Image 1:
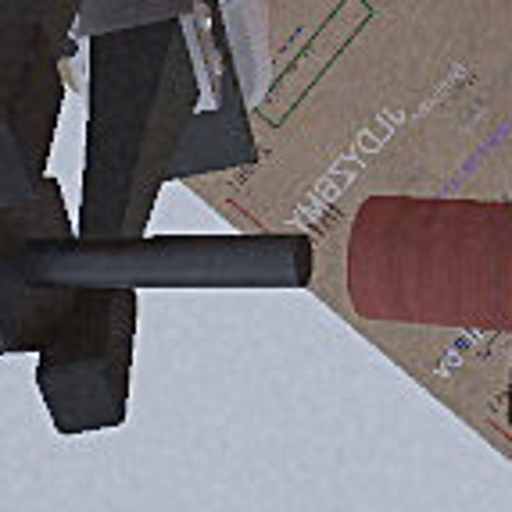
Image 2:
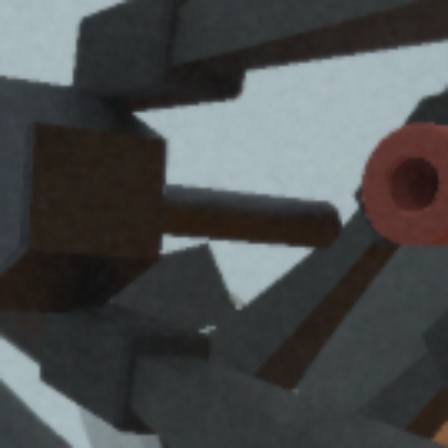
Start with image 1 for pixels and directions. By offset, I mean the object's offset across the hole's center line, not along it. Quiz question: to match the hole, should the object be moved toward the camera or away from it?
Away from it

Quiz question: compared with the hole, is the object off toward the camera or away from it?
Toward it

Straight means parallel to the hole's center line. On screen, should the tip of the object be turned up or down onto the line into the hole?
down

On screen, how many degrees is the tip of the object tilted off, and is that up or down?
4°, up

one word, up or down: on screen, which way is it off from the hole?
down

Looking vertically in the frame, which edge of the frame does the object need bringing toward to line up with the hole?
The top edge

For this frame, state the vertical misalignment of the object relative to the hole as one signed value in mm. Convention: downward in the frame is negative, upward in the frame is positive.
-1 mm
